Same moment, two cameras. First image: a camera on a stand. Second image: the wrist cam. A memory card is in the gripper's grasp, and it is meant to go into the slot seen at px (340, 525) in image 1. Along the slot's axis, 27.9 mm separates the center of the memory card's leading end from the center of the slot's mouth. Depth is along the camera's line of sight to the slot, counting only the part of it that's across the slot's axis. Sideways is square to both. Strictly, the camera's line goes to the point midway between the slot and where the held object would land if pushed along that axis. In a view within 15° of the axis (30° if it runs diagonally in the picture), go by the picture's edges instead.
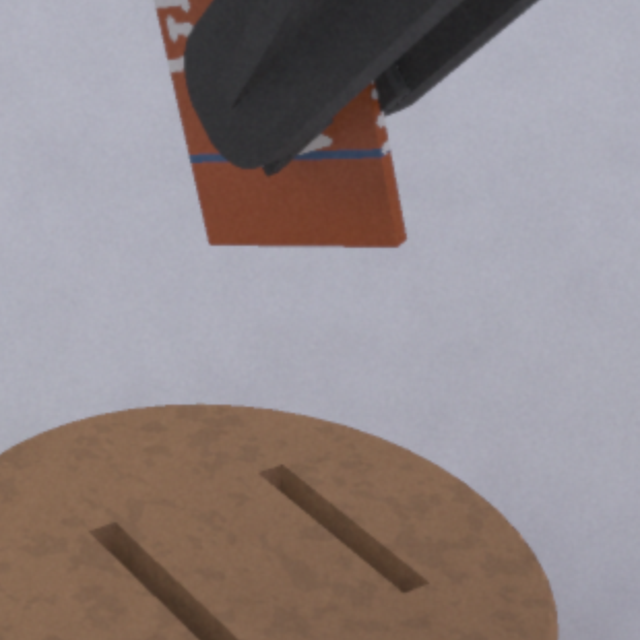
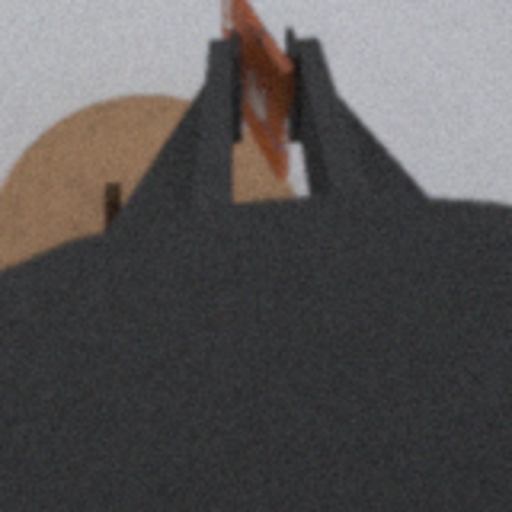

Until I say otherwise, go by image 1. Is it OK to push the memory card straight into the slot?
No. Tilt the memory card's rear end 16 degrees to the right and 7 degrees toward the viewer, pivoting on its bottom. Twist it 22 degrees clockwise, as seen from its rear end. Shift the memory card 7.2 mm to the right and 13.0 mm toward the viewer. Then push it straight in.
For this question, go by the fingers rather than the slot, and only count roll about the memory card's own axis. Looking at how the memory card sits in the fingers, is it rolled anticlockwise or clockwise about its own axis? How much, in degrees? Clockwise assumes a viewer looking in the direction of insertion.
25 degrees anticlockwise
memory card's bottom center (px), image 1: (304, 243)
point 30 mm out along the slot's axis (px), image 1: (369, 290)
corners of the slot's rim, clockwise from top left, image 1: (257, 472), (282, 464), (430, 583), (403, 593)
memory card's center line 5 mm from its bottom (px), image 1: (295, 201)
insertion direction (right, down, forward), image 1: [0.02, 0.86, 0.52]
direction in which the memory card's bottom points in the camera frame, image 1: [0.26, 0.90, 0.34]
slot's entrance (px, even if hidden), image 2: (222, 240)
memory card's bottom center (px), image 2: (254, 131)
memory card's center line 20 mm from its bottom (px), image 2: (255, 66)
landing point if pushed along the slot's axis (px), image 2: (234, 174)
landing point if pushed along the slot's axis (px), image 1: (283, 453)
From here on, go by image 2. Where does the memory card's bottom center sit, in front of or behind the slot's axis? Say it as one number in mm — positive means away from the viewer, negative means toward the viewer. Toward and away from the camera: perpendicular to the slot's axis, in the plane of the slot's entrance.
14.3
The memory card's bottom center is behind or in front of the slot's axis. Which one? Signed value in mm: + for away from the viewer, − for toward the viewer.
14.3
